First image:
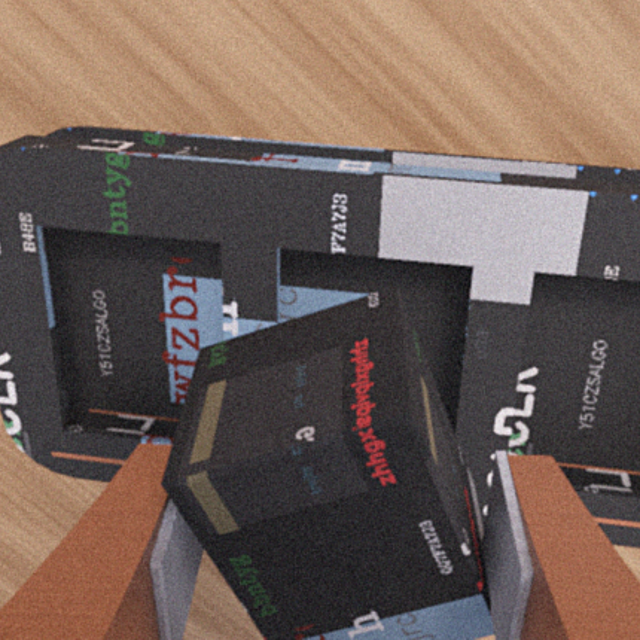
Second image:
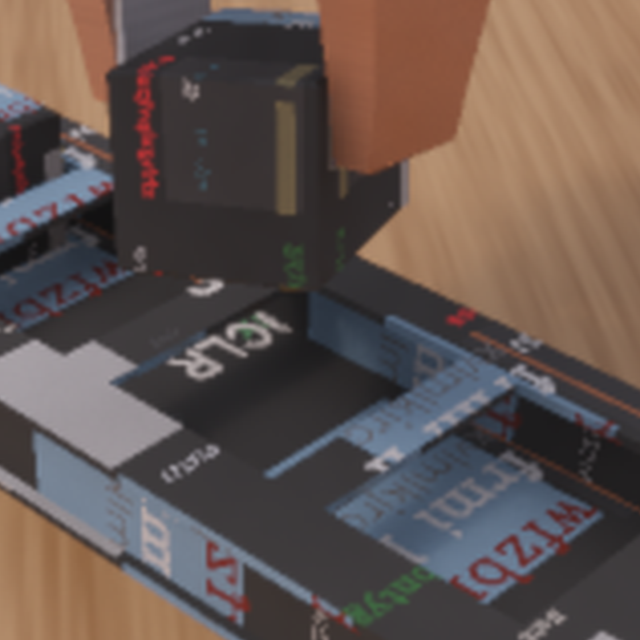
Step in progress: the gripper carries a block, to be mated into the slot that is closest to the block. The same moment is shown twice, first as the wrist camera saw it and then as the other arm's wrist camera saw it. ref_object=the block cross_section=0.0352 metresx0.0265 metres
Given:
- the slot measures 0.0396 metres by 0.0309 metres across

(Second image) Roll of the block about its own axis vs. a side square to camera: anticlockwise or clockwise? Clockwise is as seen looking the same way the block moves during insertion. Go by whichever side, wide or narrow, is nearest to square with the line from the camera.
Clockwise
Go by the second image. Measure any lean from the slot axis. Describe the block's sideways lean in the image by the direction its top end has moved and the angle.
Left, 2.5°
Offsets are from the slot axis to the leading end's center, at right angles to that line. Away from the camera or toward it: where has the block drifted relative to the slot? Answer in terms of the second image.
Toward it
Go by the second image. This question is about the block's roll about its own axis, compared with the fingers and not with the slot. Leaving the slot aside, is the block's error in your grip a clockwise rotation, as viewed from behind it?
No
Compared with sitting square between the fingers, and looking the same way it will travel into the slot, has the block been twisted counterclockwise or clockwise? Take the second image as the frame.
counterclockwise
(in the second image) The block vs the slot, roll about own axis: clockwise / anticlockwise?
Anticlockwise
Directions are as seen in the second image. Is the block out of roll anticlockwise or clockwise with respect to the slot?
Anticlockwise
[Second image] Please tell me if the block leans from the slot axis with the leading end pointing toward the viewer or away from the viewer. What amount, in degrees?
Toward, 10.9°
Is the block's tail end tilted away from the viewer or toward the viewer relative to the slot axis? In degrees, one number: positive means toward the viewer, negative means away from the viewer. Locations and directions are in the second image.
-10.9
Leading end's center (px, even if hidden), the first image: [345, 417]
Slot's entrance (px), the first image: [368, 367]
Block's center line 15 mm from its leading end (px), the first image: [345, 499]
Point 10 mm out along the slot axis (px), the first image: [360, 399]
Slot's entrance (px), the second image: [288, 369]
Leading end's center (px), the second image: [269, 237]
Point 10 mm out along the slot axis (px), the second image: [290, 307]
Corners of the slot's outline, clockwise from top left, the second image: [107, 382], [302, 276], [465, 356], [271, 478]
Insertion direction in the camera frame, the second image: [0.01, 0.77, 0.63]
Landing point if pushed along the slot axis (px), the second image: [265, 384]
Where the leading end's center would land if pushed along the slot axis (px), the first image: [367, 340]
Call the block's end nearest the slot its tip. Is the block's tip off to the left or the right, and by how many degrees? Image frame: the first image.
The left, 10.2°
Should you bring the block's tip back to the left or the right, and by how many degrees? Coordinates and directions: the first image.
The right, 10.2°
